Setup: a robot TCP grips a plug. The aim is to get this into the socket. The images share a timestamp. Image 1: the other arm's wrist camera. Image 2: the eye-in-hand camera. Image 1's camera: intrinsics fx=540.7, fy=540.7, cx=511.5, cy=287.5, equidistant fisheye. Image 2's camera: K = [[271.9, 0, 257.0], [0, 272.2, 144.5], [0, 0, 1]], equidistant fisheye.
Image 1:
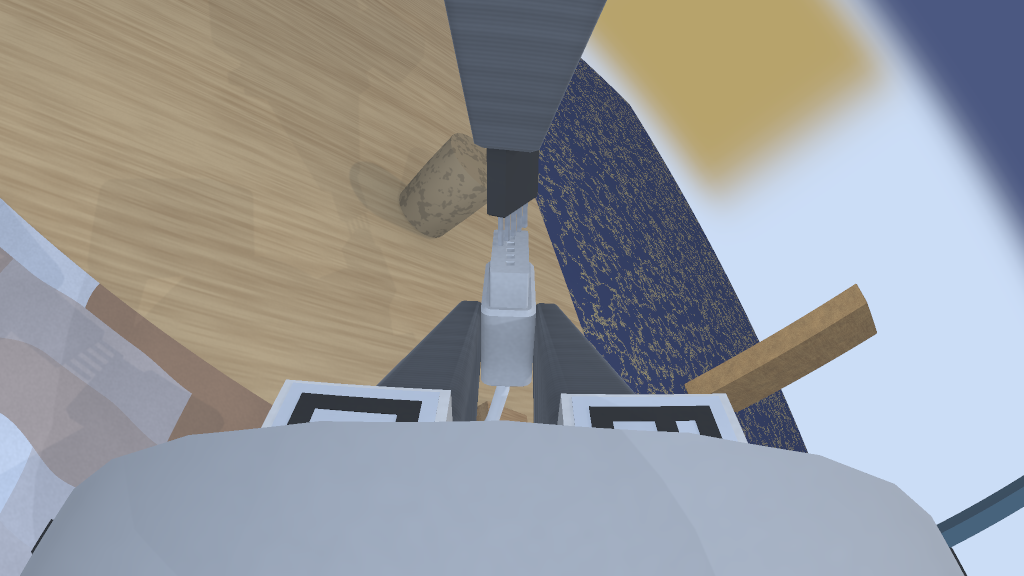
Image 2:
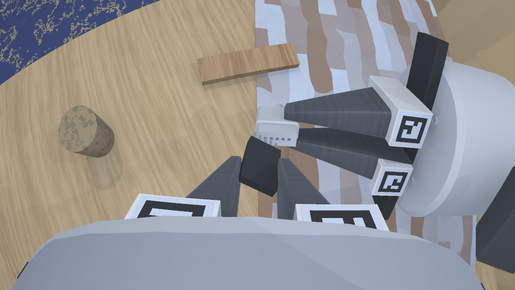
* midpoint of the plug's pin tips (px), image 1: (513, 235)
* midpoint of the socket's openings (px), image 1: (510, 249)
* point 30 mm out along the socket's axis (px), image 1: (516, 80)
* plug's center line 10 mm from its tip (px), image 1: (513, 183)
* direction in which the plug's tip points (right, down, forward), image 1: [-0.01, 0.89, 0.46]
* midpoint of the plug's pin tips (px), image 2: (265, 138)
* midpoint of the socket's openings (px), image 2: (277, 139)
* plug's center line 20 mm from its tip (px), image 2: (260, 167)
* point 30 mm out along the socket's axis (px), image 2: (277, 185)
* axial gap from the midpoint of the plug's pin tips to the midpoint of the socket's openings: 0 mm
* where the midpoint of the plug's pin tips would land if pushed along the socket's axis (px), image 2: (265, 137)
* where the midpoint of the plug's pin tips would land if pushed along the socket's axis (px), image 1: (513, 238)
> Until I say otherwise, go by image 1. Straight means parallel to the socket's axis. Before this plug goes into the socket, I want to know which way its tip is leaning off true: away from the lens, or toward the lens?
Toward the lens
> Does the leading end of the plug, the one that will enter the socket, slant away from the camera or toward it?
toward
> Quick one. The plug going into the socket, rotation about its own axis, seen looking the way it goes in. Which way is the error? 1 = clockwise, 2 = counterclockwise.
1
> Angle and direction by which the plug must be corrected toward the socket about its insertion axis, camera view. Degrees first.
25° counterclockwise
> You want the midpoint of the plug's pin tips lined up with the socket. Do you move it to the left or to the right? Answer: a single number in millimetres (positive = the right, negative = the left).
0
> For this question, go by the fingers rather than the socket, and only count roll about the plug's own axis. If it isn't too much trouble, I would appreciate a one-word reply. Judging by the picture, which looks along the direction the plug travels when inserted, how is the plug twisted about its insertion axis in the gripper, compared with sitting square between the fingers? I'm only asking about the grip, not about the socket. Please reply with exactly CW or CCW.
CW
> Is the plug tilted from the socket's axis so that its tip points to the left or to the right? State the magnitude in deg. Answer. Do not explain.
1° right
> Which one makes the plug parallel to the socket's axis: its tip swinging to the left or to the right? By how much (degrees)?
1° left
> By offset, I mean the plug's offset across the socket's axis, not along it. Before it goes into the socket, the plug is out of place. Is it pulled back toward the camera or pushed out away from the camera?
Pushed out
